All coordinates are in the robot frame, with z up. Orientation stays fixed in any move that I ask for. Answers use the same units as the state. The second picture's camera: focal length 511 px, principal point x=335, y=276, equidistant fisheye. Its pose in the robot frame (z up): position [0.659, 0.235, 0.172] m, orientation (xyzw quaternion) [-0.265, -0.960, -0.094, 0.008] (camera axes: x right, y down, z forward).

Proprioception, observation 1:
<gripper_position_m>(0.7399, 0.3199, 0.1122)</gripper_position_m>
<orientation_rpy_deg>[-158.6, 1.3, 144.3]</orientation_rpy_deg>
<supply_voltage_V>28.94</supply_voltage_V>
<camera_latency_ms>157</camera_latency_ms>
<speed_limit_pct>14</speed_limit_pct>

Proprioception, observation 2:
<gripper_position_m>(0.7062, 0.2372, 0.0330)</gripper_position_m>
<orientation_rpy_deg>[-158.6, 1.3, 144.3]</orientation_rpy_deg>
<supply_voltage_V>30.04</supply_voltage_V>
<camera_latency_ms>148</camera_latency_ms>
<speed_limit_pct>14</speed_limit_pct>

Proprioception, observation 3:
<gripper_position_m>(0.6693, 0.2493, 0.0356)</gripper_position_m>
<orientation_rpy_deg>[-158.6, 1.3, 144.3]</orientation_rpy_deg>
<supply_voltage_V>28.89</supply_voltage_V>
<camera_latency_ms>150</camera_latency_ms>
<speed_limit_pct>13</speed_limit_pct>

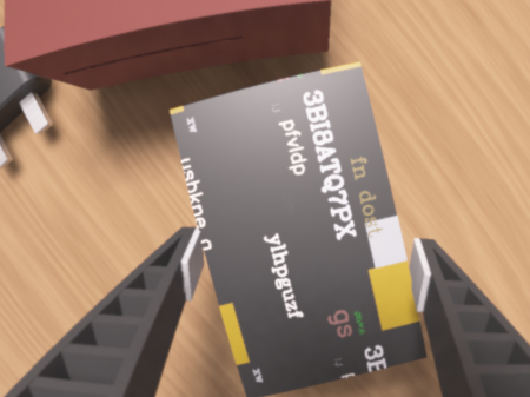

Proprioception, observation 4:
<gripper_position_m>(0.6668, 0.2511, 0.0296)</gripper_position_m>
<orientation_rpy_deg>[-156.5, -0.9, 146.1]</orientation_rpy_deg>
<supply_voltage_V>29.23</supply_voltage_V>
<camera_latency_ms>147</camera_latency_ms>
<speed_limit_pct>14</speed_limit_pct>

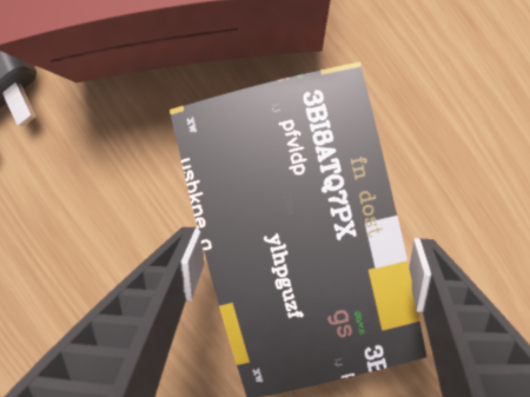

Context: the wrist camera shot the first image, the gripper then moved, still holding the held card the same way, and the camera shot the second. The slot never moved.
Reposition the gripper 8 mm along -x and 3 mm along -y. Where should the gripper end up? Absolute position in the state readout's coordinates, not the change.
(0.6588, 0.2481, 0.0296)
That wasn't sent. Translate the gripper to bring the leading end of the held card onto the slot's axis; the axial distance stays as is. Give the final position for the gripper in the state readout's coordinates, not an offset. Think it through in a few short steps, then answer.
Now at (0.6668, 0.2511, 0.0296)
Move by (0.0304, -0.0151, 0.0032)
x: 0.6668 + 0.0304 = 0.6972
y: 0.2511 - 0.0151 = 0.2360
z: 0.0296 + 0.0032 = 0.0328
So: (0.6972, 0.2360, 0.0328)
